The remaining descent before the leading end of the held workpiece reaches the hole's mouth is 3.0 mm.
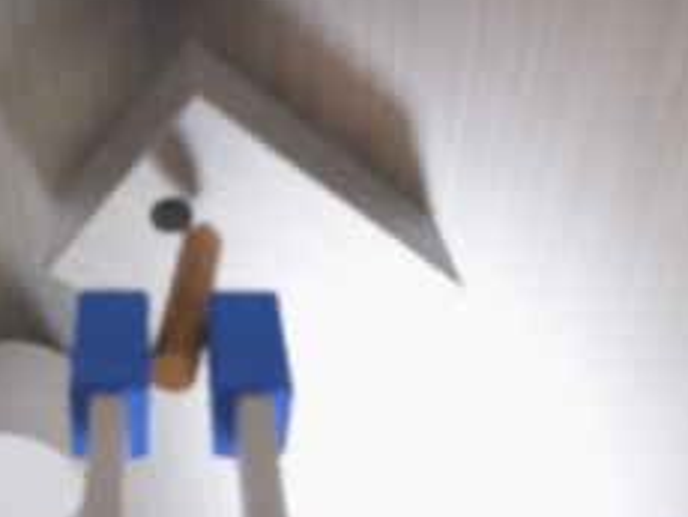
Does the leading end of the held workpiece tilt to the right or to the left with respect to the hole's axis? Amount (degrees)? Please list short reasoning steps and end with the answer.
Leading end at [205, 228]
30 mm back along its center line: [174, 365]
If it were straight, that would be at [216, 371]
The difference has a component of 42.1 px to the left
At about 8.48 px/mm, that's 42.1 / 8.48 = 5.0 mm
Its tail end leans asin(5.0 / 30) = 10° that way, so its leading end points to the right
Final answer: Right, 10°

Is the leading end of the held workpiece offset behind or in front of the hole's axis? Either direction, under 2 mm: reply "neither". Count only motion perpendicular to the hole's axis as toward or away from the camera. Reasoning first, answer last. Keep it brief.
Leading end at [205, 228], hole at [171, 216]
Gap along the axis ≈ 3.0 mm
Pushed straight in, it lands at [204, 216]
Its miss has a component of 2.2 px away from the viewer
Scale that way ≈ 5.77 px/mm
Offset = 2.2 / 5.77 = 0.4 mm
Final answer: neither

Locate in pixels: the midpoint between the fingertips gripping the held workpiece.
[178, 324]

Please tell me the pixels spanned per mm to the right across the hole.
6.9

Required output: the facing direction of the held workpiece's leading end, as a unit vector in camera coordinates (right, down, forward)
[0.15, -0.61, 0.78]

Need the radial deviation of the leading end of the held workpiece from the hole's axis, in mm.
4.9 mm
